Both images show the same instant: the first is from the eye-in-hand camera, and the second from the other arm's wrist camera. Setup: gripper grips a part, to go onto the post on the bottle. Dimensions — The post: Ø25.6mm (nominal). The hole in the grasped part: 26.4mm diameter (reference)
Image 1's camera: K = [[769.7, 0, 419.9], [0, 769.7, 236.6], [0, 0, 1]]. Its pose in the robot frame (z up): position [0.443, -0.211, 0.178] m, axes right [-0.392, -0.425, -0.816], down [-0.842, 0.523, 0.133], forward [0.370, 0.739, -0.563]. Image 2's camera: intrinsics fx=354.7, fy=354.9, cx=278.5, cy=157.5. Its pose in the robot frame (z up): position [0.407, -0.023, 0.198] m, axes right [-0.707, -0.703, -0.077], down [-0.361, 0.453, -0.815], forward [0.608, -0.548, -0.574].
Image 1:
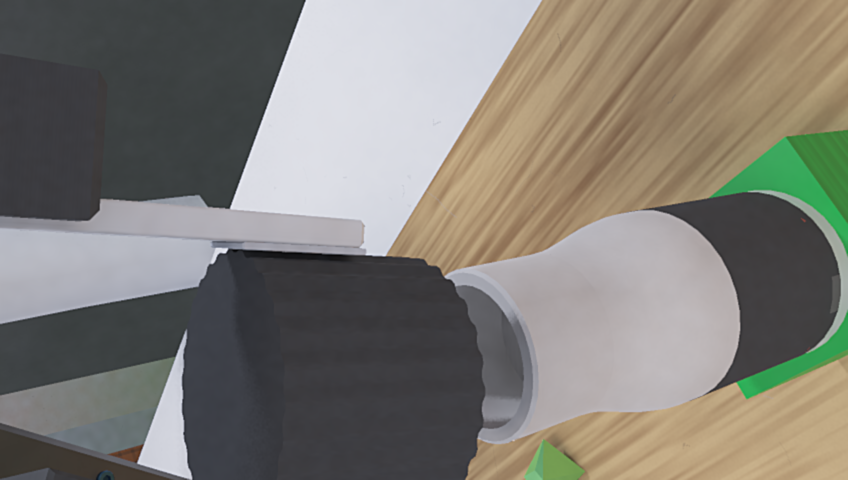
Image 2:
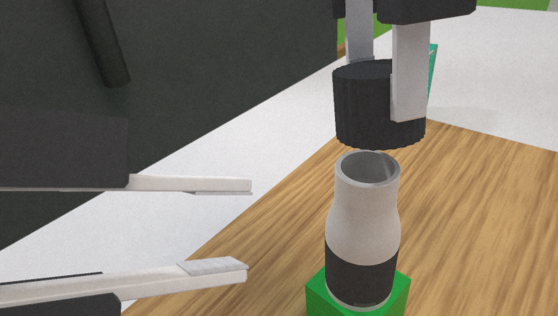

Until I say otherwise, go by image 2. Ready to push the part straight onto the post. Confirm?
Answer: Not yet. Swing the part's back end 6° right and 9° closer to the camera, pivoting on its leading end. Shift the part 3.3 mm left and 2.4 mm closer to the camera. Then slide it straight on.
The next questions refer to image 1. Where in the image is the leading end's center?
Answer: [407, 380]
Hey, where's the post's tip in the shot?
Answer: [473, 356]
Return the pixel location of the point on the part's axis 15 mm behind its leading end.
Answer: [301, 386]
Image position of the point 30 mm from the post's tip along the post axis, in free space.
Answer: [283, 410]
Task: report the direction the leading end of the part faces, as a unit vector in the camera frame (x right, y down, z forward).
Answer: [0.83, 0.06, 0.56]
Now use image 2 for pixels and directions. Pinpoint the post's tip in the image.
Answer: [367, 166]
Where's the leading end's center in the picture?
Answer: [379, 133]
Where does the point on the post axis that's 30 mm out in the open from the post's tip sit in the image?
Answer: [373, 97]
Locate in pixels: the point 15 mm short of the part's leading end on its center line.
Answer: [378, 94]
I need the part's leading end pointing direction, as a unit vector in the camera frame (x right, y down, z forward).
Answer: [0.13, 0.90, 0.41]
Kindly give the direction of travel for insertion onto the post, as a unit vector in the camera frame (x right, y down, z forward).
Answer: [0.08, 0.82, 0.57]
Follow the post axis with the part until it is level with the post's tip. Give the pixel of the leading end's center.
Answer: [376, 163]
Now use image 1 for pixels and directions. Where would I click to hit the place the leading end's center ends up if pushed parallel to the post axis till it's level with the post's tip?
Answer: [491, 356]
